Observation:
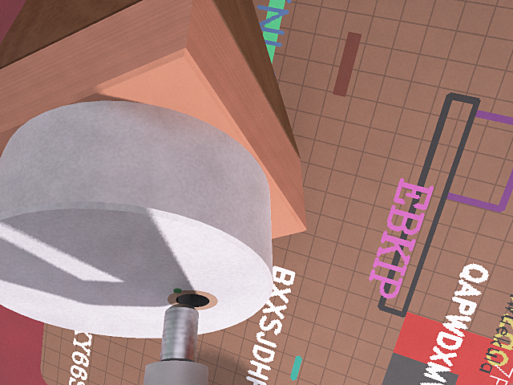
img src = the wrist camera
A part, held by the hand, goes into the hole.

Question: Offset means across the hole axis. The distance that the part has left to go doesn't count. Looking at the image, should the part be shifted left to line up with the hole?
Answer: No
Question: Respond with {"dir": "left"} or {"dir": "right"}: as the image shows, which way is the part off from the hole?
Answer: {"dir": "left"}
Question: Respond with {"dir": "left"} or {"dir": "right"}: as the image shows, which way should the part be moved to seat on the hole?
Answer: {"dir": "right"}
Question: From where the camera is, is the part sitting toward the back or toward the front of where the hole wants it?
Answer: front
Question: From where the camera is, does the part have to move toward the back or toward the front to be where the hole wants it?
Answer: back
